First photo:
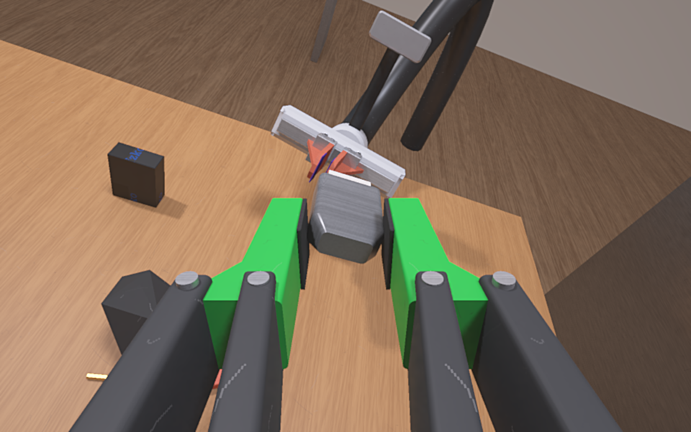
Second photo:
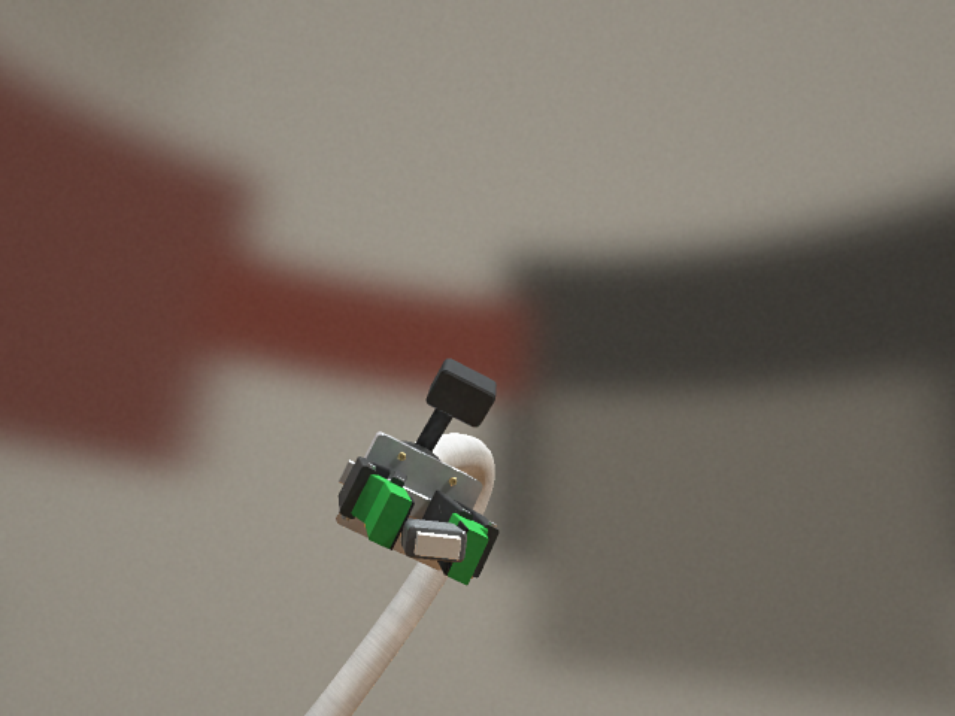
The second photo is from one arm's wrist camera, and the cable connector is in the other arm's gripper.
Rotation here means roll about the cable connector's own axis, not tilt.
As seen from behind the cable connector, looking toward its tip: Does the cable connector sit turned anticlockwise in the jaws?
No

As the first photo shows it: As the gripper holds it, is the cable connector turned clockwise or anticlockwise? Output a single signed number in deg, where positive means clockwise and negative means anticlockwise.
18

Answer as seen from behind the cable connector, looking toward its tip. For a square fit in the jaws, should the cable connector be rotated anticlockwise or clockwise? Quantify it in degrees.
18° anticlockwise
